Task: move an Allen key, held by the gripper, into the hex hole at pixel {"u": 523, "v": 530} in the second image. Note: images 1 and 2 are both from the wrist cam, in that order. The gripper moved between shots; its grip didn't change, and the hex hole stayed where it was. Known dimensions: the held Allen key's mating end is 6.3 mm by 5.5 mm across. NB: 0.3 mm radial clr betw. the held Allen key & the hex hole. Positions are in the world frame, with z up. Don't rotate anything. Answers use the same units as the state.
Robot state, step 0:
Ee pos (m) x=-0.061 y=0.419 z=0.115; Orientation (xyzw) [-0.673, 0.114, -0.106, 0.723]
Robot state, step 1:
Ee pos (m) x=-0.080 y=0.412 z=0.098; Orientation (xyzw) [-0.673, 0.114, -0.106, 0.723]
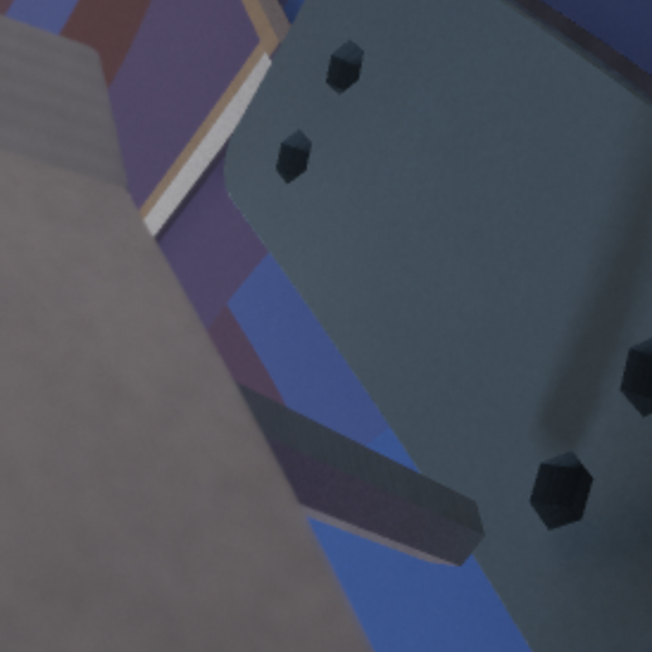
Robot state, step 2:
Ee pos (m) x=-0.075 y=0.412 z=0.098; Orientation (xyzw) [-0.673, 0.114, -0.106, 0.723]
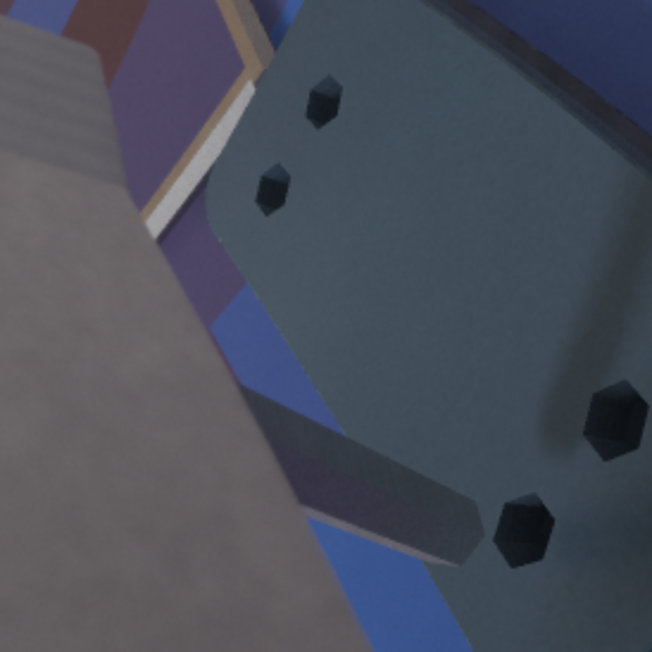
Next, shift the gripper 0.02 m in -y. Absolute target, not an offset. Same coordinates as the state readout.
x=-0.075 y=0.392 z=0.098
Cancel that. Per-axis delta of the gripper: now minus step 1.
x=0.005 y=0.000 z=0.000
